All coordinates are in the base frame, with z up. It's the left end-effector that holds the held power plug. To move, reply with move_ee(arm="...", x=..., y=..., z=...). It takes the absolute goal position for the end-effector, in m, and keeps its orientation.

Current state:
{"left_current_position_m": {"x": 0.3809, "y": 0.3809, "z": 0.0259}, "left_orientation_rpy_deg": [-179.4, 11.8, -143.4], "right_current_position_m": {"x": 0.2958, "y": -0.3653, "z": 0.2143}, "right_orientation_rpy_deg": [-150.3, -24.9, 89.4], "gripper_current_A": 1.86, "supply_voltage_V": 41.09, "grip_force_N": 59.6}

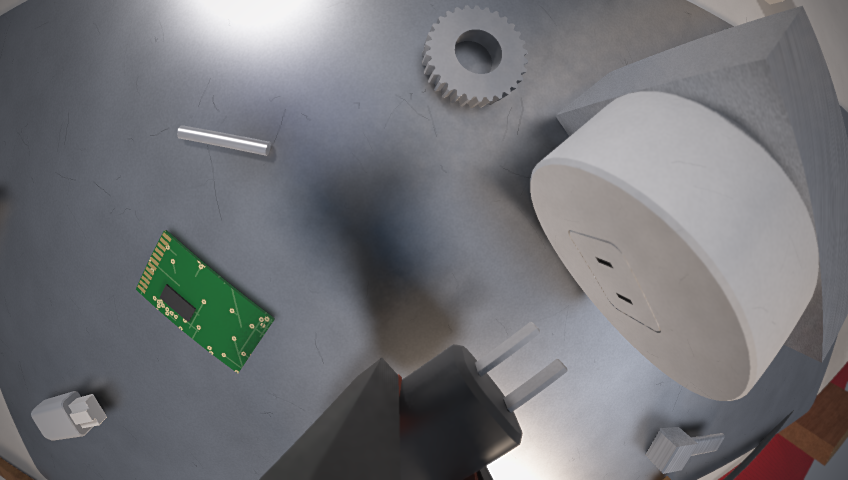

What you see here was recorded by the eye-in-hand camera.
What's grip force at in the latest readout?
59.6 N
